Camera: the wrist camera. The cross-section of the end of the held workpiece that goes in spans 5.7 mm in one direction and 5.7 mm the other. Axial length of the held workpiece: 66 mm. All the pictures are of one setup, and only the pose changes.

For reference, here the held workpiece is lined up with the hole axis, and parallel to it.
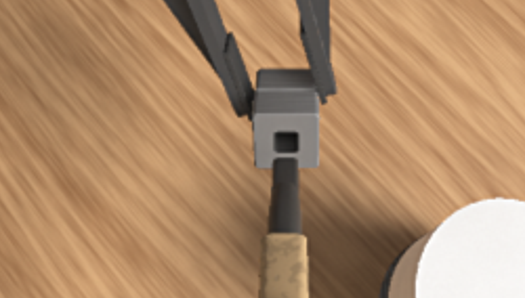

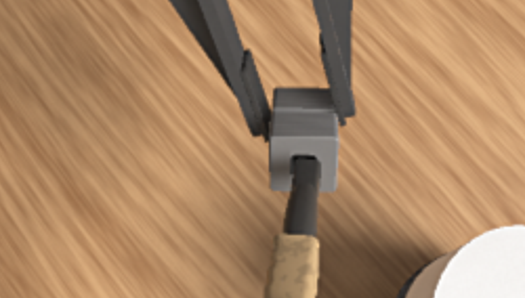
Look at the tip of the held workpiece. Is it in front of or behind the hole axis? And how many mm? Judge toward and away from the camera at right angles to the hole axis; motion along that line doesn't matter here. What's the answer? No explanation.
1.2 mm in front

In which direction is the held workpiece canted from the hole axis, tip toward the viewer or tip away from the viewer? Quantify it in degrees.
0°

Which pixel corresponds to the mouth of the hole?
(303, 165)

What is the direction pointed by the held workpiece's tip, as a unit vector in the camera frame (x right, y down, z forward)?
[0.07, -0.59, 0.81]

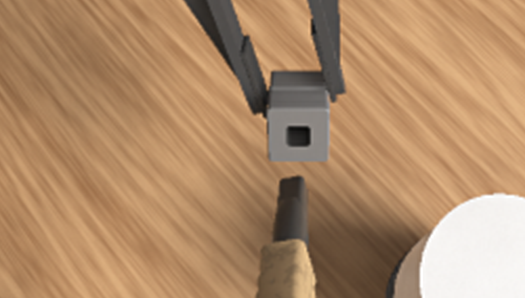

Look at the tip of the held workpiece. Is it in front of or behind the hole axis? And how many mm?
1.1 mm behind

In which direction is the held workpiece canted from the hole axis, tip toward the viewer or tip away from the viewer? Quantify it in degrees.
3° away

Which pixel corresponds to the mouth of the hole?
(298, 136)

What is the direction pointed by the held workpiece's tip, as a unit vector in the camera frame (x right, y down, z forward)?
[0.01, -0.51, 0.86]

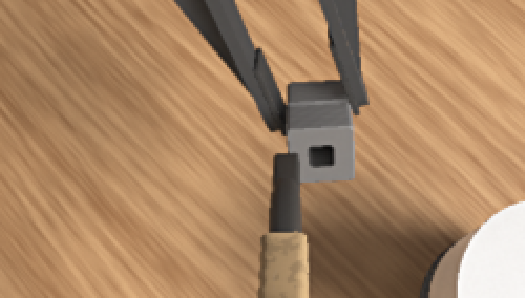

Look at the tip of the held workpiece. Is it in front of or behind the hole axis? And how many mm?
3.7 mm in front

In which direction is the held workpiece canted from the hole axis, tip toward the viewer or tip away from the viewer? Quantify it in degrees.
2° toward

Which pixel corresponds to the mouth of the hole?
(321, 156)

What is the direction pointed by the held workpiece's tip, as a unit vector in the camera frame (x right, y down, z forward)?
[-0.02, -0.62, 0.79]

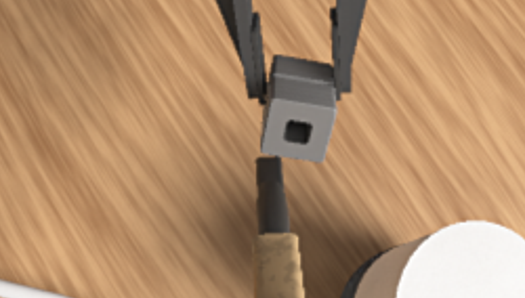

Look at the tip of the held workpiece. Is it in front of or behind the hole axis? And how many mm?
2.8 mm behind

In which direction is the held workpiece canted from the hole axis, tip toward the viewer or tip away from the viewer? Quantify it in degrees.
0°

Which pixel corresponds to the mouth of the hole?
(297, 132)

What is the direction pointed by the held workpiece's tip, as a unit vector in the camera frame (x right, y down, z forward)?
[-0.10, -0.60, 0.79]

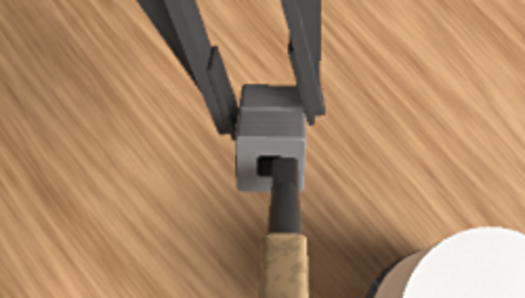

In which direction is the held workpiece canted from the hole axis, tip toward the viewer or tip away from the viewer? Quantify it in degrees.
2° away

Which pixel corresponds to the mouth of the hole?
(270, 166)

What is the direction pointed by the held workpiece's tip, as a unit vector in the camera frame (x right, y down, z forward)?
[-0.03, -0.60, 0.80]
